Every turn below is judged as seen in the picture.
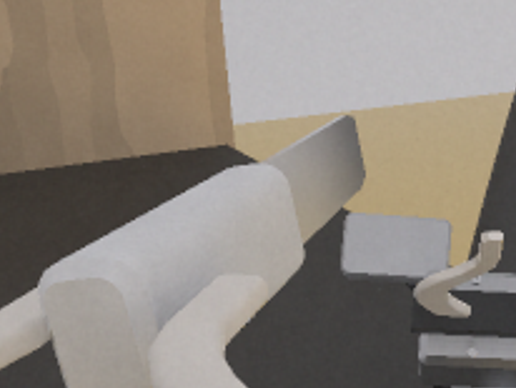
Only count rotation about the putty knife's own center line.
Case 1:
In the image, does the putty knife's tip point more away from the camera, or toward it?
away
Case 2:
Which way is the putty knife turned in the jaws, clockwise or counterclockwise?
counterclockwise
